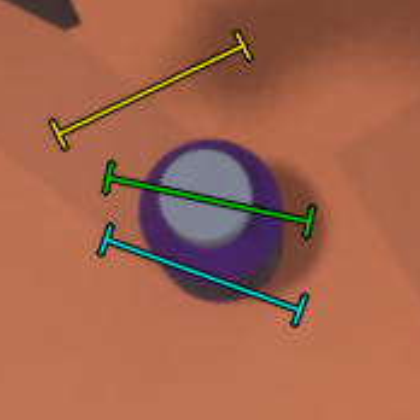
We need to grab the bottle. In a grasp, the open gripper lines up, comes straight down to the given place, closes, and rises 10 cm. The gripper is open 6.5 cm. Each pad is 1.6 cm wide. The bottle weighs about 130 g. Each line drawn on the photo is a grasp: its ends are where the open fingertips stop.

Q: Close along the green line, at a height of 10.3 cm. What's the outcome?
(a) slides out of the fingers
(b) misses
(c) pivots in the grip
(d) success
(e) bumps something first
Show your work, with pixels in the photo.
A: Open fingertips: (108, 177) and (309, 221)
Way in: clear.
The fingers overlap it by 2.1 cm from their tips.
Width at the pads: 2.8 cm
Once gripped, the pads press on it head-on.
Weight: about 130 g
Center of mass: (214, 223), 0.1 cm horizontally from the middle of where it's gripped
The pads can hold that.
Answer: d
